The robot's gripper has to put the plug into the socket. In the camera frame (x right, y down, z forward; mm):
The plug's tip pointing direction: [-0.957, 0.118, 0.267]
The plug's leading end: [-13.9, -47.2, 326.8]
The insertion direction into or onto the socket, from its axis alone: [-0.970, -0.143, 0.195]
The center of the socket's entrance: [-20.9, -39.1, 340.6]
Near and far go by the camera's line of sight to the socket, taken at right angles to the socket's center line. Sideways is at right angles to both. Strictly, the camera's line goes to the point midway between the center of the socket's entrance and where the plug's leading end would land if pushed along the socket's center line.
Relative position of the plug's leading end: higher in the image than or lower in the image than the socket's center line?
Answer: higher
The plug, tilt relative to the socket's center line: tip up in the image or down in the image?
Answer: down
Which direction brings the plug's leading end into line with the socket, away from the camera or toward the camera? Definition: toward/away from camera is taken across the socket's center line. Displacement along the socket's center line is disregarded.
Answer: away
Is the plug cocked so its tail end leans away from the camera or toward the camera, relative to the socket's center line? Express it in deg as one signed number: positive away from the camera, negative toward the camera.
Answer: -3
